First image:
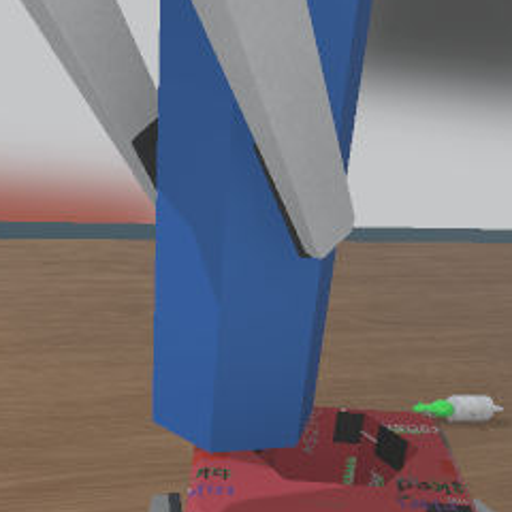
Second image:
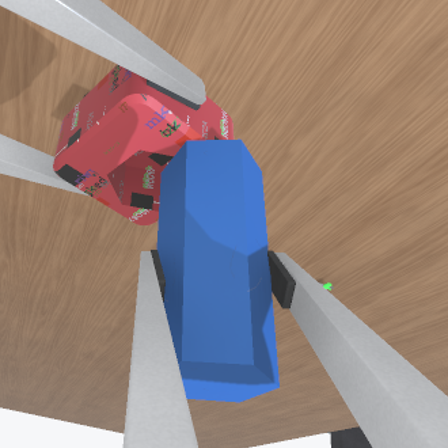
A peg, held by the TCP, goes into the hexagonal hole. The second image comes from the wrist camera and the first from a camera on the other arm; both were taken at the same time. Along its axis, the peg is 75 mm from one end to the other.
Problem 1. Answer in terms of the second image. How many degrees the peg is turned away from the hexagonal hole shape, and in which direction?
16° counterclockwise
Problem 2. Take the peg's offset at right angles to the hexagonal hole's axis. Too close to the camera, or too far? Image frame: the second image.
Too close.
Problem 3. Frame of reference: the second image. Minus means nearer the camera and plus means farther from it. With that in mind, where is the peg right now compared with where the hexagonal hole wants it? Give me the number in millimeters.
-5.8 mm
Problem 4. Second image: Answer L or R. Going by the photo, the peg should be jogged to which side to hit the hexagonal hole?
L
